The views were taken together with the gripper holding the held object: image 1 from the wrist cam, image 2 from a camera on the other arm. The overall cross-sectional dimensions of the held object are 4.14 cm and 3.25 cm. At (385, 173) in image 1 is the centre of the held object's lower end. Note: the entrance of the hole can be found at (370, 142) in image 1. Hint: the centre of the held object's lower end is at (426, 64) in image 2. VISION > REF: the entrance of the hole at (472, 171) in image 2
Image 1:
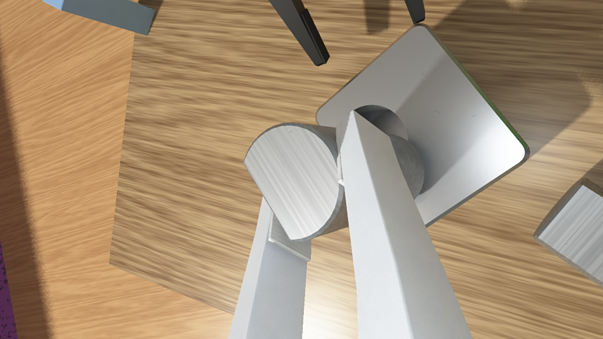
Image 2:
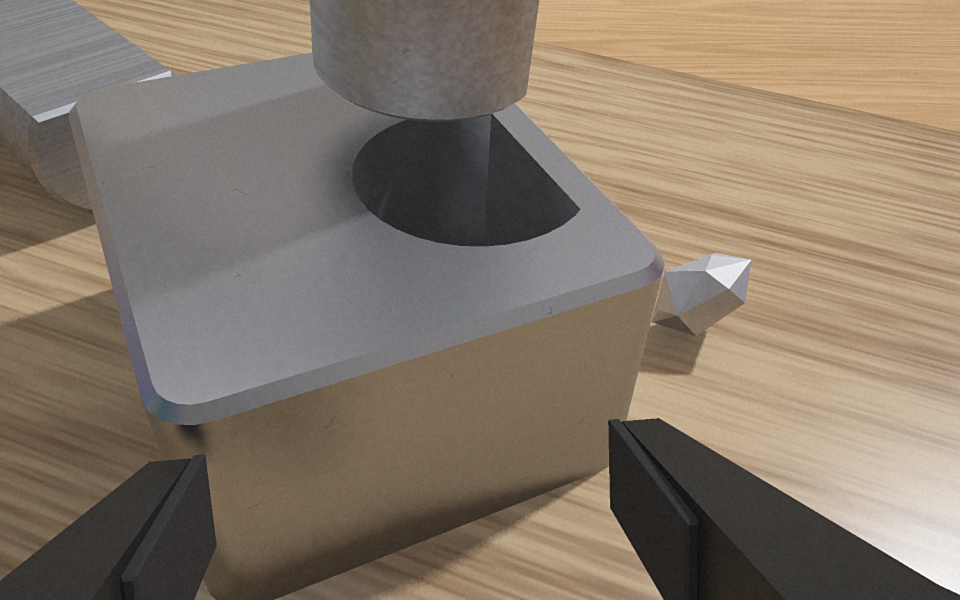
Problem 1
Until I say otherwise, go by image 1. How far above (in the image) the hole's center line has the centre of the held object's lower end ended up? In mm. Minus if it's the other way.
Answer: -16.8
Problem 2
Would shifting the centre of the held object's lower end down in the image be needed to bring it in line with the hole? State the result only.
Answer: No
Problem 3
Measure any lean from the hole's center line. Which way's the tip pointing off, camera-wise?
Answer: Toward the camera.
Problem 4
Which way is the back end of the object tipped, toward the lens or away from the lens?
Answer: Away from the lens
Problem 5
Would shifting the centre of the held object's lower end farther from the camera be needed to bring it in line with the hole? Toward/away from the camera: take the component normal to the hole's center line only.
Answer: Yes
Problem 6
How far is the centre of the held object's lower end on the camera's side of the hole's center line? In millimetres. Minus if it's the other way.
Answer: 11.5
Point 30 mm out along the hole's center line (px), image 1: (351, 141)
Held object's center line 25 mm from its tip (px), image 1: (368, 174)
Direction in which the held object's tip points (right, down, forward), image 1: [0.49, -0.03, 0.87]
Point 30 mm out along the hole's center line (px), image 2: (478, 8)
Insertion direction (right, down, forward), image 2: [-0.05, 0.73, 0.68]
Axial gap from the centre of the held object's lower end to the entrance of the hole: 10.8 mm
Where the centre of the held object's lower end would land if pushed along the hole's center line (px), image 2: (426, 116)
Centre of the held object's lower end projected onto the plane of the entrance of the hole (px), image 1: (391, 172)
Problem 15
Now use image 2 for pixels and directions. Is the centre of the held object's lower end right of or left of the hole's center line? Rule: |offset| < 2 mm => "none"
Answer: Left
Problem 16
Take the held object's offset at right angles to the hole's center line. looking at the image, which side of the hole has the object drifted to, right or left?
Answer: left
